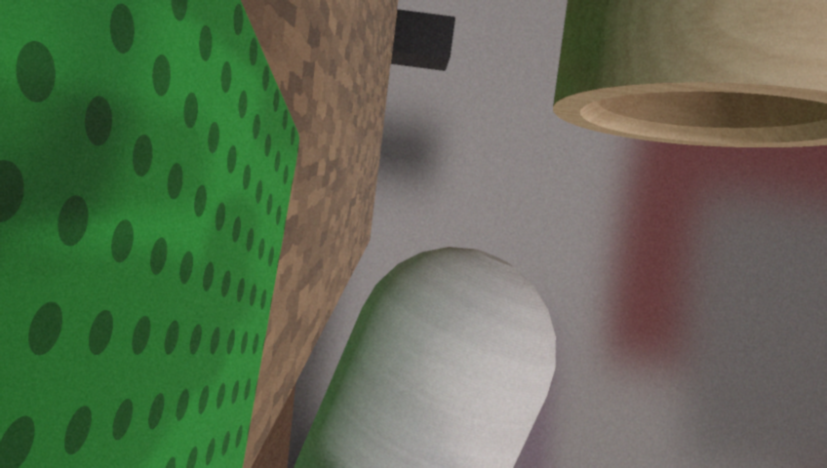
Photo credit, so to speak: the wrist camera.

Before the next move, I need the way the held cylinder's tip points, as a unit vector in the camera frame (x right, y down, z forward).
[0.39, -0.91, -0.11]
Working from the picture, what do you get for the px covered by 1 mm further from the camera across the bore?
2.0
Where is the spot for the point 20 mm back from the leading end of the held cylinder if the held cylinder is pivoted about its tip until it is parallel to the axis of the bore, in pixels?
(475, 397)
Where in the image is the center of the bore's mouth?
(708, 121)
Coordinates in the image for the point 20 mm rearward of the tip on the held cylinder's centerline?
(437, 383)
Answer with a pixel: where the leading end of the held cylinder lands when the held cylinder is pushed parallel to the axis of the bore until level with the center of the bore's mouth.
(514, 100)
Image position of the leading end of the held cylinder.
(493, 257)
